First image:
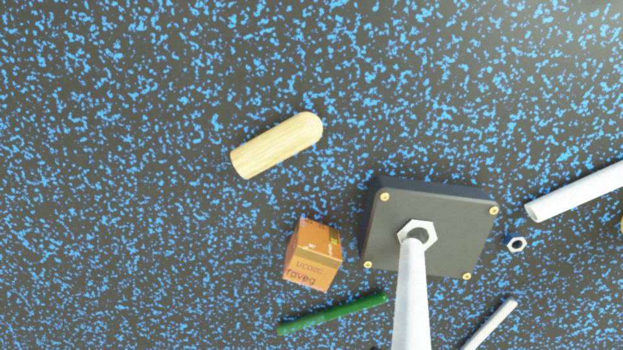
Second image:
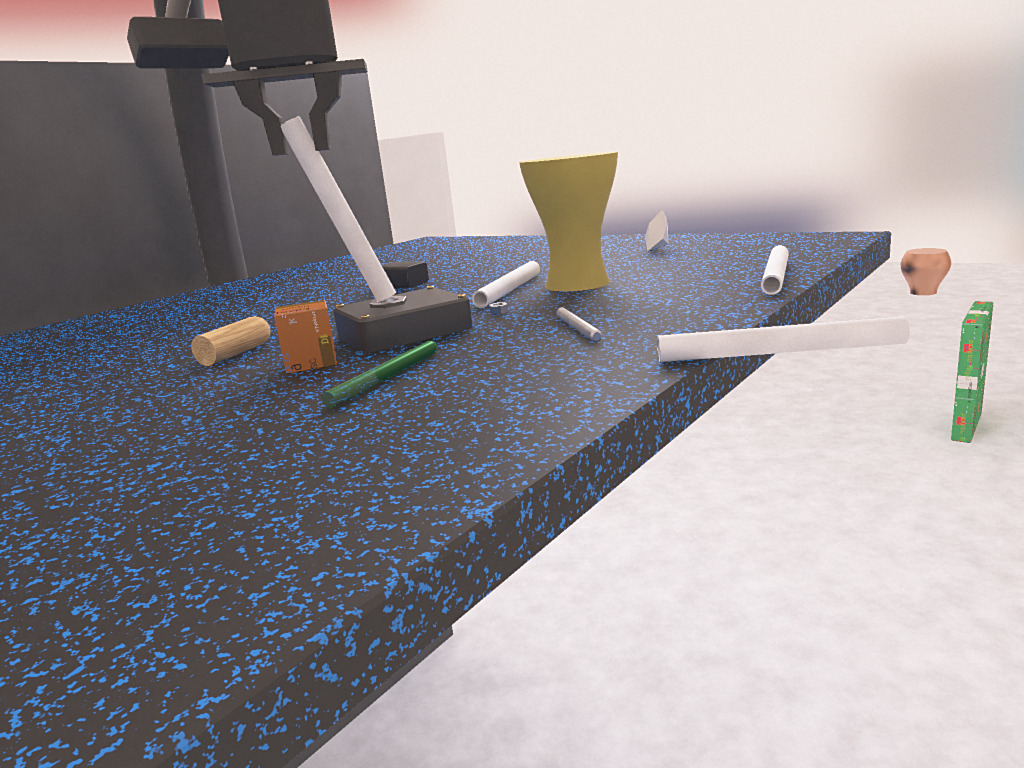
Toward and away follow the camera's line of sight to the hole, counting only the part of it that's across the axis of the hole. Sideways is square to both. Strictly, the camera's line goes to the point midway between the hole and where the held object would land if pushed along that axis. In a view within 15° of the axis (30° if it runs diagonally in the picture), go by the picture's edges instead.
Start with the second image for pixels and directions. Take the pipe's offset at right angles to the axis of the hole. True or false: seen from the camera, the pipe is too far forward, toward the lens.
True
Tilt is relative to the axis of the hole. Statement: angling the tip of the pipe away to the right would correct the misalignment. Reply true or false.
false
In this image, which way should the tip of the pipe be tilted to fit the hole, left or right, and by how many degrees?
Left, 20 degrees
